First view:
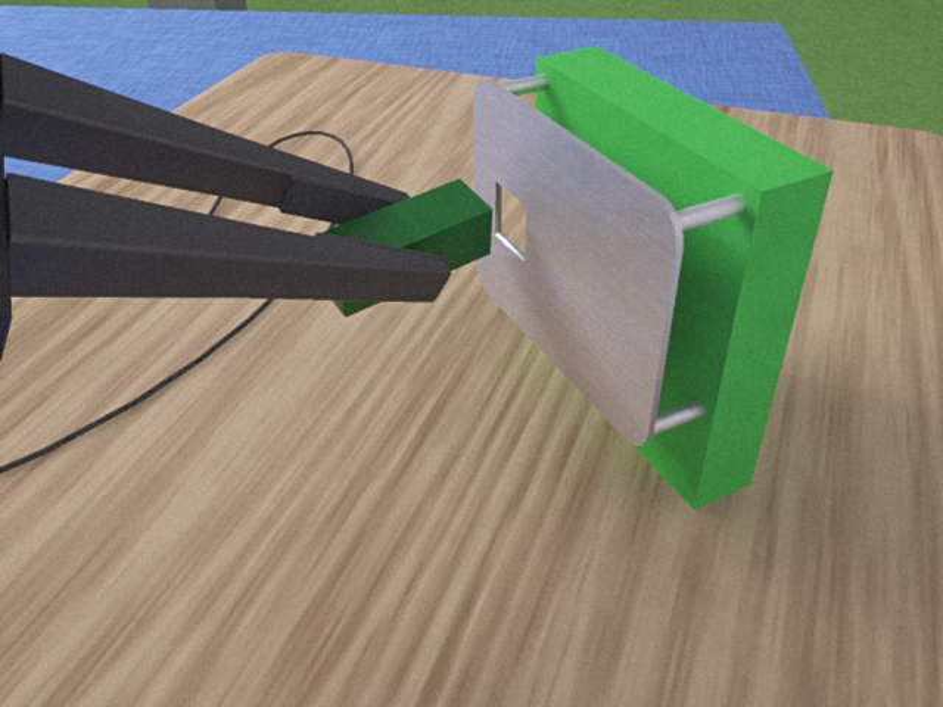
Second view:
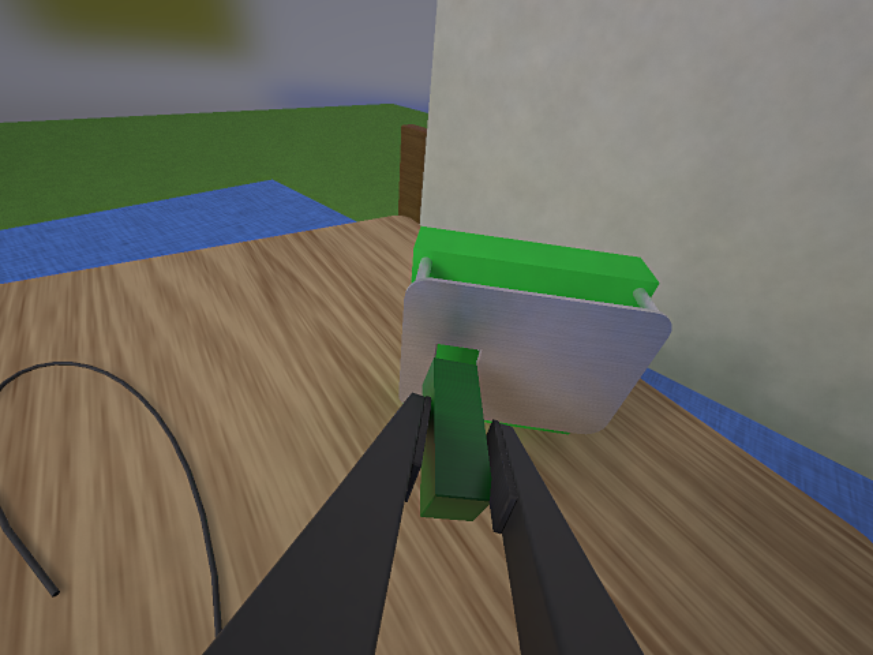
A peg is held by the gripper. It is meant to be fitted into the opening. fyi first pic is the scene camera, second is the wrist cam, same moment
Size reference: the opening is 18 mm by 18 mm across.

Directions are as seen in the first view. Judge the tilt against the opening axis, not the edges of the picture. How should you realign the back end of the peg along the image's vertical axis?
Tilt it up
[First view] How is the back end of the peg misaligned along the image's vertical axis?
Tilted down
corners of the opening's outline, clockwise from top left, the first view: (496, 183), (525, 207), (523, 259), (496, 233)
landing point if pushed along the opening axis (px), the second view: (450, 356)
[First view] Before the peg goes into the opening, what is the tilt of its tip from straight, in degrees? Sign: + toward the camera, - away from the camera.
-4°
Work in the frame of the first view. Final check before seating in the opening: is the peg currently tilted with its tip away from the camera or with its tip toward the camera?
It is tilted with its tip 4° away from the camera.
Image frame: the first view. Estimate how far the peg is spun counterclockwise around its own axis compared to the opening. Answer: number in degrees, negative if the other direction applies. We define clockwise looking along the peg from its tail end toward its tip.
-10
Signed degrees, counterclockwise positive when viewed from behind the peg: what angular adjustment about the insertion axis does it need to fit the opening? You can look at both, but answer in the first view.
+10
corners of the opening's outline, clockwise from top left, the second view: (437, 344), (480, 351), (472, 379), (433, 374)
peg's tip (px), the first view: (476, 216)
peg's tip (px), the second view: (448, 374)
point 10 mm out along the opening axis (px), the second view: (454, 380)
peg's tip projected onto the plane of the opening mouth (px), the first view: (505, 208)
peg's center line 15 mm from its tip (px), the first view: (435, 233)
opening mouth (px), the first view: (510, 221)
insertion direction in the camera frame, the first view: [0.89, -0.29, 0.35]
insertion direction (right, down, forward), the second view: [0.10, -0.63, 0.77]
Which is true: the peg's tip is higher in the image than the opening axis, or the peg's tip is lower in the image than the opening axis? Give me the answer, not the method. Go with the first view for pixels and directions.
higher
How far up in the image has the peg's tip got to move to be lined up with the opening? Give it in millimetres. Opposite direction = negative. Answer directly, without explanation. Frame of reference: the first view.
-4.3
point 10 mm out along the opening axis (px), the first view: (481, 228)
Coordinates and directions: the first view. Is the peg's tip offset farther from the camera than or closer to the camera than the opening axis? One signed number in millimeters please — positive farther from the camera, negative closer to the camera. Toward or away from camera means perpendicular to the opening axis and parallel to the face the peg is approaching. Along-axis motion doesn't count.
0.6
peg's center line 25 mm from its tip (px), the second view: (451, 429)
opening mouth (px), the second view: (455, 363)
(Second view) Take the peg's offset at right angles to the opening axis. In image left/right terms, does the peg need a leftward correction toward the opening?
No
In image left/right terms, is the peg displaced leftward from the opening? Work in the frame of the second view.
Yes
